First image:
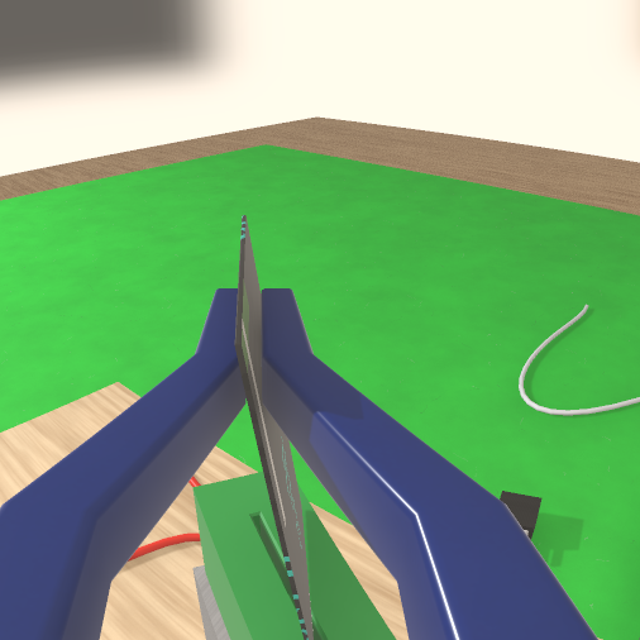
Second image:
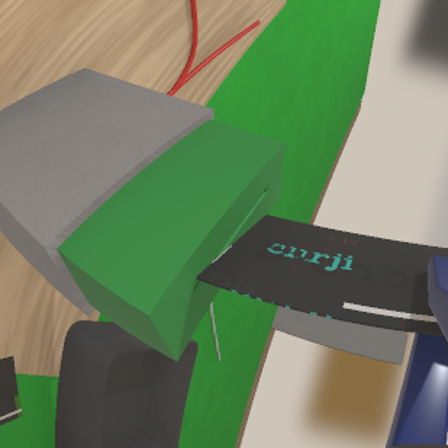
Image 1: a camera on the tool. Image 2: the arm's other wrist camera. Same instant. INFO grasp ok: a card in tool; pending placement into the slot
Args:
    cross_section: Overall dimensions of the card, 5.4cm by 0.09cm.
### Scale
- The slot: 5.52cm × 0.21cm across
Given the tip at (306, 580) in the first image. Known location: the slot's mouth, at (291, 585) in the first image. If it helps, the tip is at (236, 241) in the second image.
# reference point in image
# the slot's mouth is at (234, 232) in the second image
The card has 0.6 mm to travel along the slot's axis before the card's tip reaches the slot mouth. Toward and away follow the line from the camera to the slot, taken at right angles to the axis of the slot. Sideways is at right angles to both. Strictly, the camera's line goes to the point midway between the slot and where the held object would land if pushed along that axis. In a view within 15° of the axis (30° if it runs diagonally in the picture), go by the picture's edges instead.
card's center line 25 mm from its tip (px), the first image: (292, 514)
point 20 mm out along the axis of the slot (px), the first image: (290, 532)
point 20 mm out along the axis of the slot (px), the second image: (285, 251)
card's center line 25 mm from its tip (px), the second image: (299, 257)
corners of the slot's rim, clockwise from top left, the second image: (266, 188), (266, 192), (196, 291), (195, 287)
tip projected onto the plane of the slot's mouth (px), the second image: (234, 240)
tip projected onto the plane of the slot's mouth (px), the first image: (306, 581)
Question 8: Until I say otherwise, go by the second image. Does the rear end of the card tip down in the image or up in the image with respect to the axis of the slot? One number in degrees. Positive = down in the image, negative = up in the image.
-5.4
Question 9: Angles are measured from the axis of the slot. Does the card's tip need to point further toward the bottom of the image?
No
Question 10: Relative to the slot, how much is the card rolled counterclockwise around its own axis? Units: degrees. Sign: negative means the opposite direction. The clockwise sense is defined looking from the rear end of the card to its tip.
-17.9
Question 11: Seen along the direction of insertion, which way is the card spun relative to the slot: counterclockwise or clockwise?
It's spun clockwise.
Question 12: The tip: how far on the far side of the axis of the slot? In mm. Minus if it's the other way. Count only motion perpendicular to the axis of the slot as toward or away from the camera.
+3
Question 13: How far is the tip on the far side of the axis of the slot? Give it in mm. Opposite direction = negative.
+3
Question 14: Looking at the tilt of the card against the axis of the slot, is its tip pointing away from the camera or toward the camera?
away
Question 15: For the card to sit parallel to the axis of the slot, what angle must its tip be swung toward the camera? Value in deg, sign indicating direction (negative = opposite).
+4.7
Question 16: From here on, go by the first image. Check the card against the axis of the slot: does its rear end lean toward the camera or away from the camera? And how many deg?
1.2 deg toward
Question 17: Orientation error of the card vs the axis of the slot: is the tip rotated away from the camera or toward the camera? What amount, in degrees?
1.2 deg away
